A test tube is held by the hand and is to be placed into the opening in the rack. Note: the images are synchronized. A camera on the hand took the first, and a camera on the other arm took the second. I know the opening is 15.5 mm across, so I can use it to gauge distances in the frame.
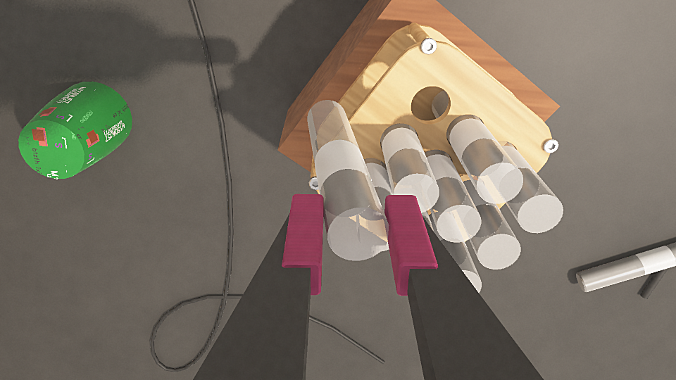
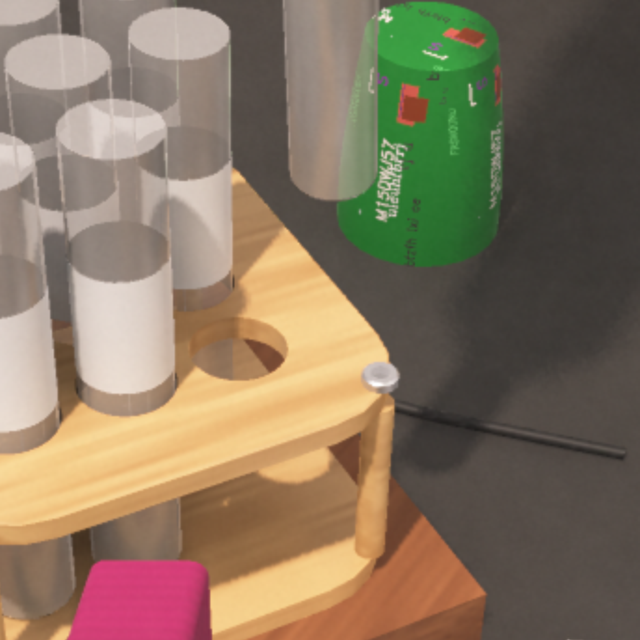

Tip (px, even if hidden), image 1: [326, 117]
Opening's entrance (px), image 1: [430, 105]
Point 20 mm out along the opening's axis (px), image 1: [440, 123]
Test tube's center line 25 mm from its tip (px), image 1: [333, 142]
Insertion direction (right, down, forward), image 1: [0.00, -0.45, 0.89]
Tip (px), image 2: [333, 175]
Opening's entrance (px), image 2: [238, 348]
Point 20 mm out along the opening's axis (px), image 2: [237, 243]
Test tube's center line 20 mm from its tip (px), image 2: [331, 77]
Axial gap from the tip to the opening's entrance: 6.8 mm
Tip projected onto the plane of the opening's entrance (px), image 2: [332, 209]
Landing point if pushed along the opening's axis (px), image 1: [326, 112]
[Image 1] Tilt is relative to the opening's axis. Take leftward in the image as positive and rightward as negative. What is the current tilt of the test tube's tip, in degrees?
6°
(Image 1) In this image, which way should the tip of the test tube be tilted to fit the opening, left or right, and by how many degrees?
Right, 6 degrees
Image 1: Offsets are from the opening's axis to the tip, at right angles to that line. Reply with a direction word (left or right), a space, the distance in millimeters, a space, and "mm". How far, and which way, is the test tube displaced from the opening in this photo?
left 39.5 mm
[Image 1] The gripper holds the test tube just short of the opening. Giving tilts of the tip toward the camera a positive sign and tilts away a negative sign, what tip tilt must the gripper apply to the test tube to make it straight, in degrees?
-2°
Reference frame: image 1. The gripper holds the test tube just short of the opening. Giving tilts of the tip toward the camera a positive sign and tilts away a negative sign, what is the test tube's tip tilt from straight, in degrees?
+2°
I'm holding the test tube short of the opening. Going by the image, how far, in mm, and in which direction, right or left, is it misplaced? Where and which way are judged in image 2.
14.9 mm, right
